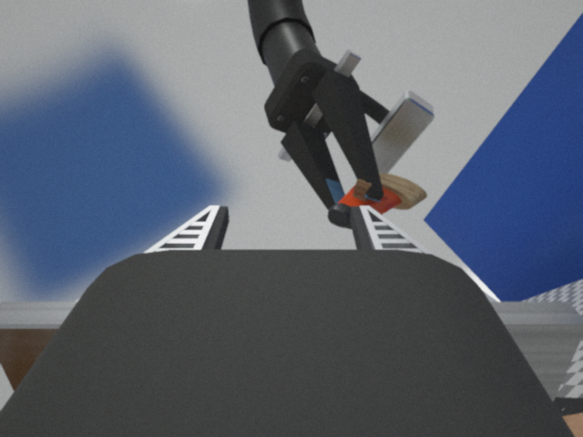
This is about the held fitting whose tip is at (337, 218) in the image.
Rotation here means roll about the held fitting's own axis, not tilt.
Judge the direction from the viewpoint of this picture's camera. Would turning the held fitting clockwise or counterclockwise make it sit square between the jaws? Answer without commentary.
Clockwise
